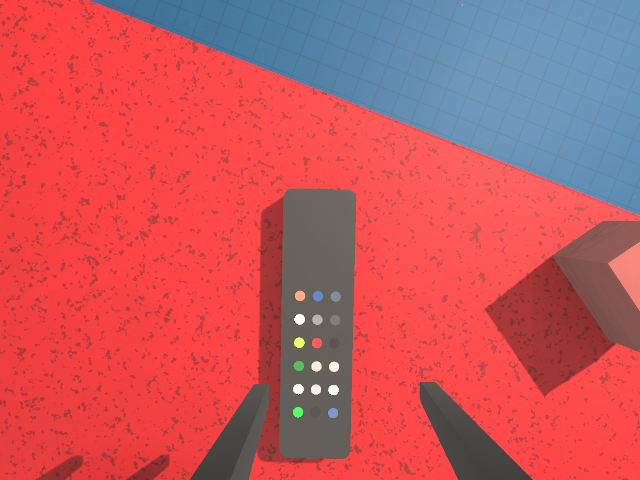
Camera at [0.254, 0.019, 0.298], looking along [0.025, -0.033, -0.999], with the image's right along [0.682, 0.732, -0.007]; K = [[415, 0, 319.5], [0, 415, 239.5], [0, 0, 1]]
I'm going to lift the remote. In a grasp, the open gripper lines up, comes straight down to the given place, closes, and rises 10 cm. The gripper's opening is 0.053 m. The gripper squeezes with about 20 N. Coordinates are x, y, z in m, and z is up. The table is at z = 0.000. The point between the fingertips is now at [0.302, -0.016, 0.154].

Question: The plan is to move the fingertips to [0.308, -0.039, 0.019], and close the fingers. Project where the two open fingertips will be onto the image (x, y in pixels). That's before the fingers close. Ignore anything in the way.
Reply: [276, 338] and [354, 337]

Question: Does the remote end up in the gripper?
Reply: No
